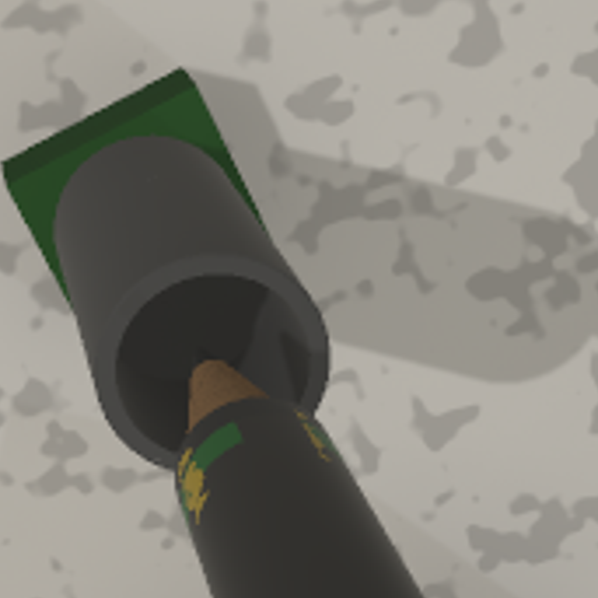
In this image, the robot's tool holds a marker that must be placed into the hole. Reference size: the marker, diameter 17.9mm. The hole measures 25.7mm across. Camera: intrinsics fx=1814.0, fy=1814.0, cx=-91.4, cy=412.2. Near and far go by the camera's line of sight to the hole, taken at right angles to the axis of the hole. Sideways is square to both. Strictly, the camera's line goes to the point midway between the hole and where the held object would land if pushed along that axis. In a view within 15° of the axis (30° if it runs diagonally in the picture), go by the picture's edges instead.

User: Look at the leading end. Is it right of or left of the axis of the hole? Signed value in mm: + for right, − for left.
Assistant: -0.7
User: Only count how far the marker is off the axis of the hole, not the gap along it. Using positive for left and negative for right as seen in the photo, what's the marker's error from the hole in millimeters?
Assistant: +0.7 mm
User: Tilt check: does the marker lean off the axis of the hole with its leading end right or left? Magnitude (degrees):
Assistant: 0°
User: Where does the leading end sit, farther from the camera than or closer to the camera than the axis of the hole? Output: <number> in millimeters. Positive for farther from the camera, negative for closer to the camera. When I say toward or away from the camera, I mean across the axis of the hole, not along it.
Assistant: -2.6
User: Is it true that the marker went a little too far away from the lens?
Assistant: No
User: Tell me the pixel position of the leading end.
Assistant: [200, 353]
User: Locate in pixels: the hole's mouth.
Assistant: [212, 367]
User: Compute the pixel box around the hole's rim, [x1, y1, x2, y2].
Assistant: [115, 274, 310, 457]
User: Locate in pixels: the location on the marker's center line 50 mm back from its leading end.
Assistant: [271, 507]
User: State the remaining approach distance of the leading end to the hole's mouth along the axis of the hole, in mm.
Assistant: 0.2 mm
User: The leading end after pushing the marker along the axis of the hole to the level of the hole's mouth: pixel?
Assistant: [200, 353]
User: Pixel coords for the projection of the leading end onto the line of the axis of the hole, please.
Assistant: [212, 368]
